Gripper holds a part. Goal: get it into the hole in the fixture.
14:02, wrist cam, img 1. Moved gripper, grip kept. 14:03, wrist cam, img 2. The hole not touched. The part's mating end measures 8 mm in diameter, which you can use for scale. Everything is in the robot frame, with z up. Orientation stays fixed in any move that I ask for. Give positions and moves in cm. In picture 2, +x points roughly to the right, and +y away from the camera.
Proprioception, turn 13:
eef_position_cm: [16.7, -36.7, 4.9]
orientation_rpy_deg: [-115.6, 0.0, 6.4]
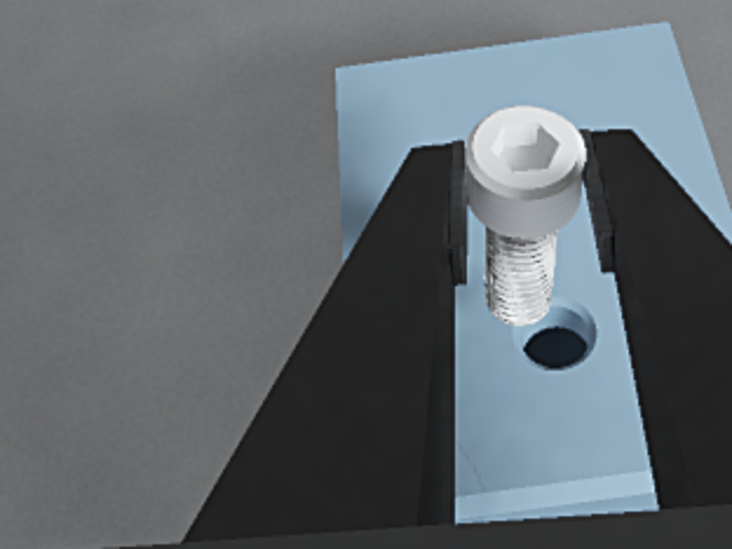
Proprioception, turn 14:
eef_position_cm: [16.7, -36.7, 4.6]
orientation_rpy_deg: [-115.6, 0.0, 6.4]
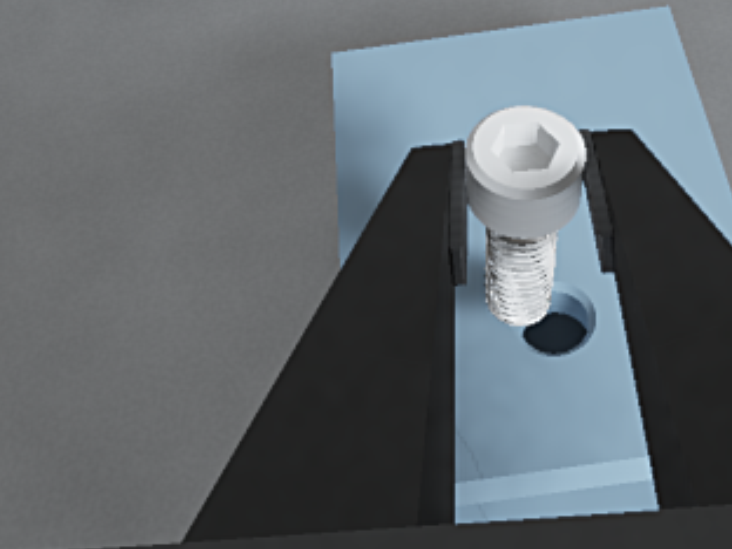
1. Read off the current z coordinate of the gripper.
4.6 cm
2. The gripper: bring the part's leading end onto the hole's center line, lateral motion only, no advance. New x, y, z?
[17.1, -36.7, 4.6]
